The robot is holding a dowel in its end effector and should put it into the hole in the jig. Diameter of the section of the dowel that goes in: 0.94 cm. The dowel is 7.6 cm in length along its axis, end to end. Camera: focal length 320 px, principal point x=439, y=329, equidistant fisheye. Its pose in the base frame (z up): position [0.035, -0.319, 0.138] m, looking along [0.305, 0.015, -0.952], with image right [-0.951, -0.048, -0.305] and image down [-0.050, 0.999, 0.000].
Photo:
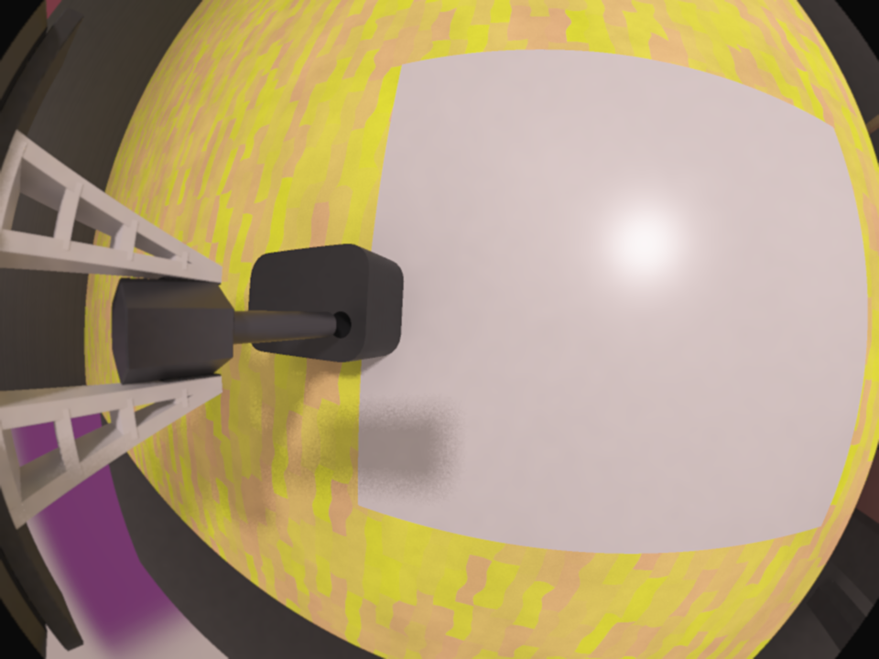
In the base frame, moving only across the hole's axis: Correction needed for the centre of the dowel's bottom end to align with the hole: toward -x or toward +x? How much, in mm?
+x, 1.1 mm

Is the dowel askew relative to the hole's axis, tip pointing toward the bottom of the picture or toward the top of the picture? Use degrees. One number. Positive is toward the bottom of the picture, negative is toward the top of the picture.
-2

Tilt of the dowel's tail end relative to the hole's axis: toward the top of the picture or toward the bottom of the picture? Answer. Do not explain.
Down

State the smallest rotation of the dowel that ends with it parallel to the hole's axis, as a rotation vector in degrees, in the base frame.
[2, -4, 0]

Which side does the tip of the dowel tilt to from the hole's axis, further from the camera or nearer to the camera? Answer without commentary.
Nearer

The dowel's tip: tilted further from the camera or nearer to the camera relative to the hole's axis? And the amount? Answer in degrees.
Nearer, 5 degrees

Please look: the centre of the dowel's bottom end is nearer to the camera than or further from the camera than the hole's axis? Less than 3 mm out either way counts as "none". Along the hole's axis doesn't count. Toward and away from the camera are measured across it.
none

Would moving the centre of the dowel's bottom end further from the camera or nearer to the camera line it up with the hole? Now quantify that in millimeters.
Further, 1.1 mm

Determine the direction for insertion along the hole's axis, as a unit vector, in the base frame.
[0.00, 0.00, -1.00]

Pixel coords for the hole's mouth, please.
x=340, y=324

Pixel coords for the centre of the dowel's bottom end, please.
x=328, y=324

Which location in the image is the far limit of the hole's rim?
x=329, y=324

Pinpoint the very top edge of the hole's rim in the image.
x=340, y=311

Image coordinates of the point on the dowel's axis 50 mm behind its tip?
x=207, y=328

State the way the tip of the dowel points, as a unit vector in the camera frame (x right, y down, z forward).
[0.38, -0.03, 0.92]

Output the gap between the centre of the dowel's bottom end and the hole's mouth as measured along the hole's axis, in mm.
9.2 mm

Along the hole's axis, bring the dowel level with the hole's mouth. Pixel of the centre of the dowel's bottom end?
x=342, y=324
